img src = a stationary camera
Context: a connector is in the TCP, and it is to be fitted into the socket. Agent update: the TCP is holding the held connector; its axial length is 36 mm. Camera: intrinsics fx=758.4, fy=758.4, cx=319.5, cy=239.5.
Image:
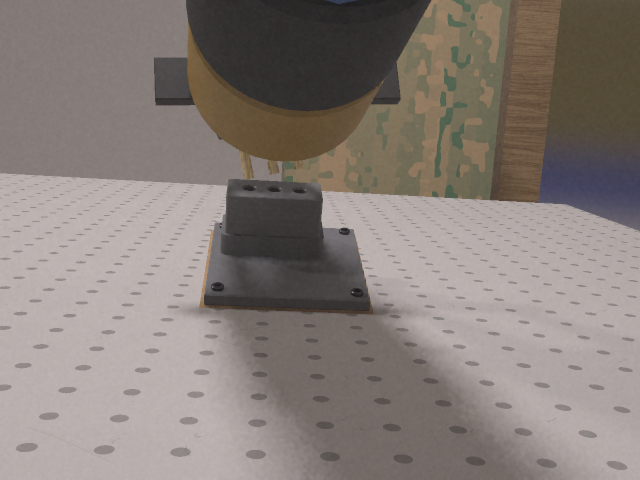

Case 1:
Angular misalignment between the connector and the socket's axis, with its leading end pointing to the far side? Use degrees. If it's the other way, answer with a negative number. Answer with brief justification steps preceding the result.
Leading end at [274, 173]
10 mm back along its center line: [270, 152]
If it were straight, that would be at [275, 153]
The difference has a component of 2.2 px to the far side
At about 0.73 px/mm, that's 2.2 / 0.73 = 3.0 mm
Its rear end leans asin(3.0 / 10) = 17° that way, so its leading end points to the near side
Answer: -17
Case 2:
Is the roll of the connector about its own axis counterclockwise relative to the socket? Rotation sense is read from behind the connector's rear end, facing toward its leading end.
yes
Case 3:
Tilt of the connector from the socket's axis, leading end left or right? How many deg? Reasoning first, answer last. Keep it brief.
Leading end at [274, 173]
10 mm back along its center line: [270, 152]
If it were straight, that would be at [275, 153]
The difference has a component of 5.3 px left
At about 2.14 px/mm, that's 5.3 / 2.14 = 2.5 mm
Its rear end leans asin(2.5 / 10) = 14° that way, so its leading end points right
Answer: 14° right
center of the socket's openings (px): [274, 189]
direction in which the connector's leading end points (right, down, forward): [0.18, 0.97, 0.15]
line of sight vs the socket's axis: 67°
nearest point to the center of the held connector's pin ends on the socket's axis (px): [275, 173]
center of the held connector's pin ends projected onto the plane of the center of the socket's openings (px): [273, 189]
